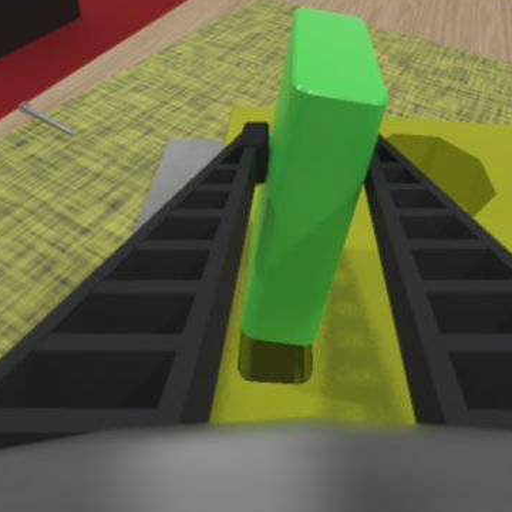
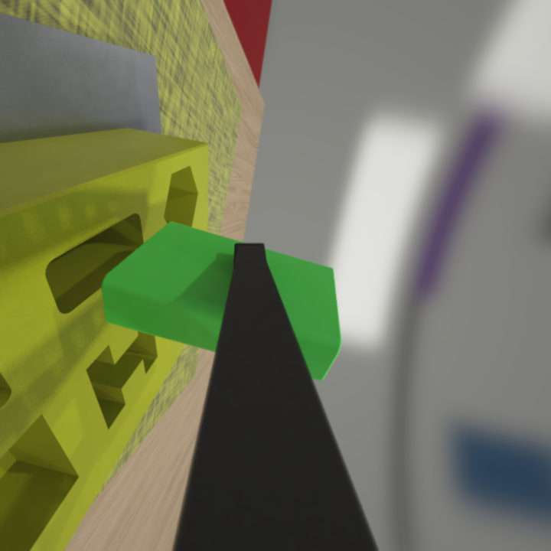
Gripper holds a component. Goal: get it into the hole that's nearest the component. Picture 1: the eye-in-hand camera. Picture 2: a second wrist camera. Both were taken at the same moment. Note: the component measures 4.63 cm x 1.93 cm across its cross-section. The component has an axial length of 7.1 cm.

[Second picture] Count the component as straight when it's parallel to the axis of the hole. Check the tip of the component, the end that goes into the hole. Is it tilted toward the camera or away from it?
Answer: Toward the camera
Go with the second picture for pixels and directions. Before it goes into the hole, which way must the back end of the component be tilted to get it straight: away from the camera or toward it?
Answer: The back end must be tilted 6° toward the camera.
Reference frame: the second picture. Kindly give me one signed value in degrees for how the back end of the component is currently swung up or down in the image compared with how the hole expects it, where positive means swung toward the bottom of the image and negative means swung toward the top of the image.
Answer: +4°
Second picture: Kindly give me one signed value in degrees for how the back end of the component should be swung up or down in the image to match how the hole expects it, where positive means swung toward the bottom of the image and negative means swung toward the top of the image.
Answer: -4°
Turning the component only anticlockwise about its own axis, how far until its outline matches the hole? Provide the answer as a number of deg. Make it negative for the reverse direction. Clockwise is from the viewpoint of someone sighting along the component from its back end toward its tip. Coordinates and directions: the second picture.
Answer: 0
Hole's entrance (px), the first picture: (278, 301)
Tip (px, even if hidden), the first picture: (281, 267)
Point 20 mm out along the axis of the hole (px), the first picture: (282, 253)
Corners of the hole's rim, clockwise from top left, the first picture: (252, 237), (310, 241), (312, 385), (235, 380)
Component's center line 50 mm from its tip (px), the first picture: (317, 121)
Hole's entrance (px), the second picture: (106, 257)
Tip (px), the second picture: (143, 265)
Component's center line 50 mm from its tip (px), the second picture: (275, 302)
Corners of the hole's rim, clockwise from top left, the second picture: (41, 265), (139, 210), (144, 251), (61, 319)
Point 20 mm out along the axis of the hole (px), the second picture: (157, 268)
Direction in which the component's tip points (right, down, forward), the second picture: [-0.96, -0.27, -0.04]
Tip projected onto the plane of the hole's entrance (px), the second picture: (106, 257)
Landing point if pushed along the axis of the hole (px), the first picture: (278, 301)
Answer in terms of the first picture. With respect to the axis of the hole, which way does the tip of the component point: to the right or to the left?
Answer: Left
